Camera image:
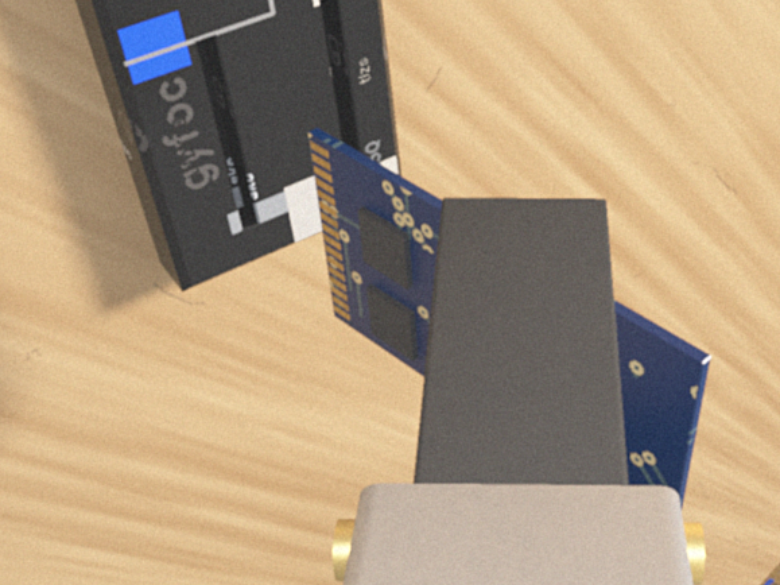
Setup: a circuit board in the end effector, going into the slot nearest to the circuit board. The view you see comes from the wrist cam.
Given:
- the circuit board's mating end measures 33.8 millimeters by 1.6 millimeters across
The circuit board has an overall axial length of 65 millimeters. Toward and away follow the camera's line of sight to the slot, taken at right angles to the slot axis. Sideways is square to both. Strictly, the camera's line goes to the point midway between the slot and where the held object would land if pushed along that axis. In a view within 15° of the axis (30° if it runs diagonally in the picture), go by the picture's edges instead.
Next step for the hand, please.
Tilt the circuit board's tail end 11° left and 7° to the near side, pivoting on its tip. Shift the circuit board 1.5 mm left and 1.4 mm to the near side. Then slide it straight in.
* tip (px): (325, 227)
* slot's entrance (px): (230, 140)
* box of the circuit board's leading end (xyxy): [307, 126, 340, 315]
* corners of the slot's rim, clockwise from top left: (196, 42), (215, 36), (258, 223), (243, 230)
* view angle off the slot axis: 37°
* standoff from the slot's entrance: 27.5 mm
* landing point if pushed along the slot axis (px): (241, 139)
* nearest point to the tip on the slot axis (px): (312, 229)
